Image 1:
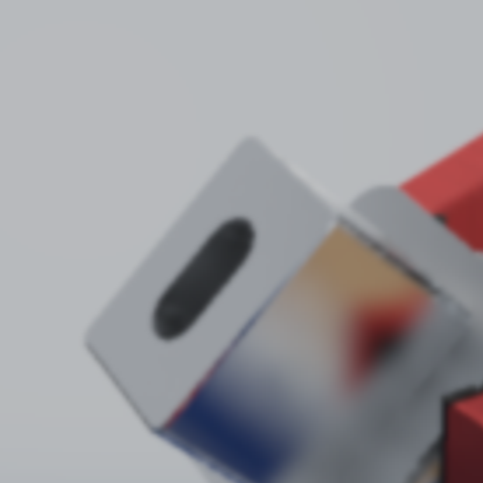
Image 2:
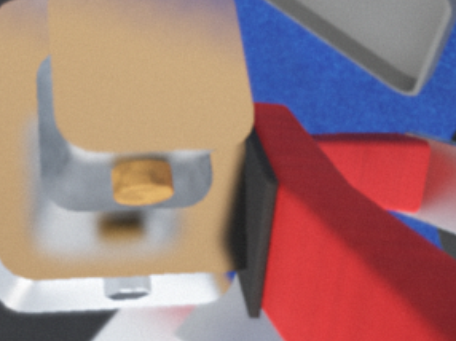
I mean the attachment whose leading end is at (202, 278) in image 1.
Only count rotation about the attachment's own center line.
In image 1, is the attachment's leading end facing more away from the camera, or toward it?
toward
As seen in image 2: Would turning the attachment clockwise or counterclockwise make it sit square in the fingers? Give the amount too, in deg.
8 degrees clockwise
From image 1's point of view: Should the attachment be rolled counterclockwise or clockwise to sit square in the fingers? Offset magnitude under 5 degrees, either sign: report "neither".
counterclockwise
